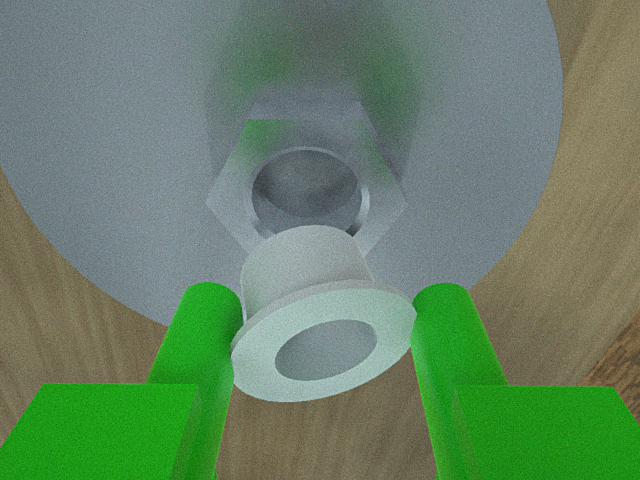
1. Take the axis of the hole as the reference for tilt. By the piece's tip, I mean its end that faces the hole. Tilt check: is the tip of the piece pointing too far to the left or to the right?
left
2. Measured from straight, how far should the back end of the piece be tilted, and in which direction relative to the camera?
7°, toward the camera
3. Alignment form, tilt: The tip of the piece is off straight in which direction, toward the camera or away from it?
The tip is off straight by 7° toward the camera.
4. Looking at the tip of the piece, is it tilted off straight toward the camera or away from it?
Toward
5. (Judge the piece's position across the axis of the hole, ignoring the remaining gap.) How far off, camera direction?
1.8 mm too far from the camera.
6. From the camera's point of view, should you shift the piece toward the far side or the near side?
The near side
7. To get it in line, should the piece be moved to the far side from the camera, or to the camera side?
To the camera side, 1.8 mm.
